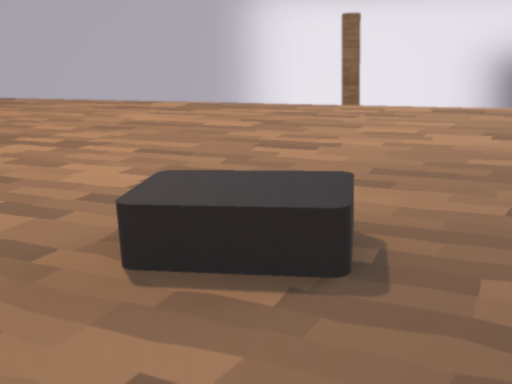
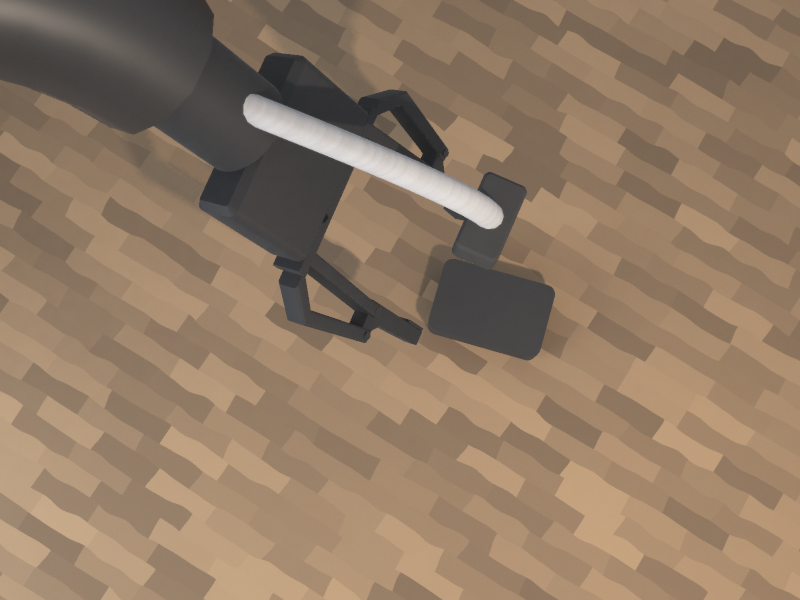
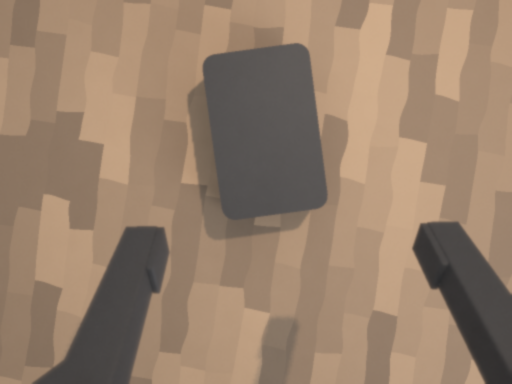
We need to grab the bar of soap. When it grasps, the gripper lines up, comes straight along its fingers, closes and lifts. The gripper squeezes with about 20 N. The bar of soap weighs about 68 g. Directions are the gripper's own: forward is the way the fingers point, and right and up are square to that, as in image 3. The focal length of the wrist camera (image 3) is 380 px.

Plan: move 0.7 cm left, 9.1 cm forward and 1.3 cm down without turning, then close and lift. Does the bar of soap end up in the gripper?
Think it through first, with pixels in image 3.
Open fingertips: (188, 129) and (331, 127)
Their height above the table: 0.8 cm
Way in: clear.
The fingers overlap it by 2.1 cm from their tips.
Width at the pads: 5.1 cm
Once gripped, the pads press on it about 5° from head-on.
Weight: about 68 g
Center of mass: (264, 135)
The pads can hold that.
Answer: Yes.

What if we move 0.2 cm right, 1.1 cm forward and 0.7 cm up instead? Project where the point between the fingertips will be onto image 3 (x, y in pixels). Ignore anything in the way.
(295, 195)

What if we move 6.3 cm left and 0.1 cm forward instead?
(73, 239)
